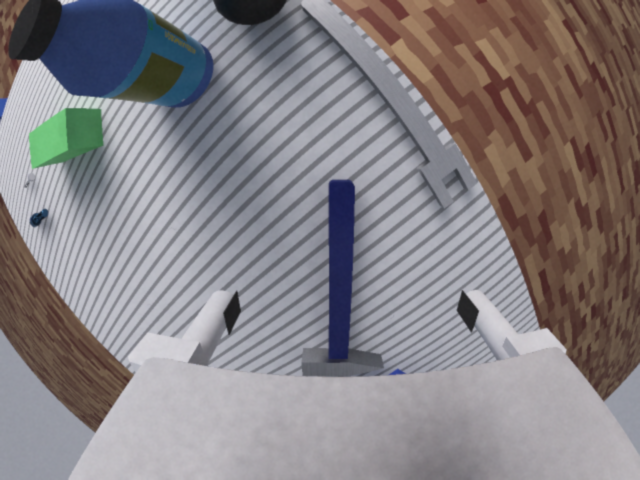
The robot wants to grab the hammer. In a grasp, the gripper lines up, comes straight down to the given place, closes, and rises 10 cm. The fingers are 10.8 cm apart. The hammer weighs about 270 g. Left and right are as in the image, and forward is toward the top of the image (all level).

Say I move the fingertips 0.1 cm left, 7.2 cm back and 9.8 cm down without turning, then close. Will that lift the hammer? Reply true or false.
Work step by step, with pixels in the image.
Open fingertips: (280, 308) and (397, 309)
Their height above the table: 0.6 cm
Way in: clear.
The fingers overlap it by 1.0 cm from their tips.
Width at the pads: 1.8 cm
Once gripped, the pads press on it head-on.
Weight: about 270 g
Center of mass: (335, 354), 5.4 cm horizontally from the middle of where it's gripped
The pads can hold that.
Answer: true

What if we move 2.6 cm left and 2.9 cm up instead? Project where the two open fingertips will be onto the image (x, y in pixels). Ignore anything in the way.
(164, 331) and (429, 343)

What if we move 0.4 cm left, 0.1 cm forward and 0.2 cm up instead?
(230, 301) and (454, 301)
